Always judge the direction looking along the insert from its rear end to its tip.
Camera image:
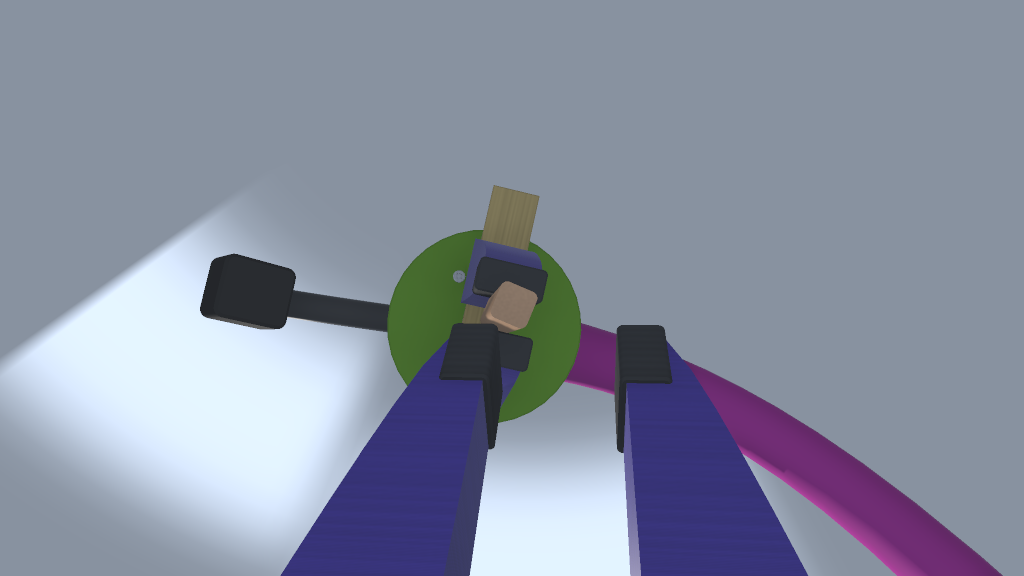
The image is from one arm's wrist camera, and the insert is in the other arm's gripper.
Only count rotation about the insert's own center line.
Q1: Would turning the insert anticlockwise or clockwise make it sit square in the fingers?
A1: Clockwise
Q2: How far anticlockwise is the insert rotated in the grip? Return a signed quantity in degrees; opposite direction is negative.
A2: +10
